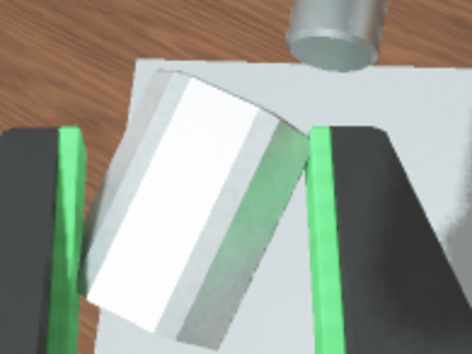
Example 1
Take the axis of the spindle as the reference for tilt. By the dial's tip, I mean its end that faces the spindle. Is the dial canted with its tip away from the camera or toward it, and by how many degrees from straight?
Tip toward the camera, 12°

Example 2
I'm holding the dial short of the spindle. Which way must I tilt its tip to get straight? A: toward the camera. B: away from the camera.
B

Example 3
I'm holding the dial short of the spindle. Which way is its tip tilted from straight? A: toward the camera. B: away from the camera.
A

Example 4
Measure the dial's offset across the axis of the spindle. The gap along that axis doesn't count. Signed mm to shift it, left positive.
-7 mm

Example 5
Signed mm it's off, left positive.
7 mm

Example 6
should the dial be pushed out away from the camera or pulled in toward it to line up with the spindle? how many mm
pulled in toward the camera, 9 mm

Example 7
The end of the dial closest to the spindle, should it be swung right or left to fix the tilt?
It should be swung left.

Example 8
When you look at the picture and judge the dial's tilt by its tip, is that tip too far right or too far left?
The tip is too far right.
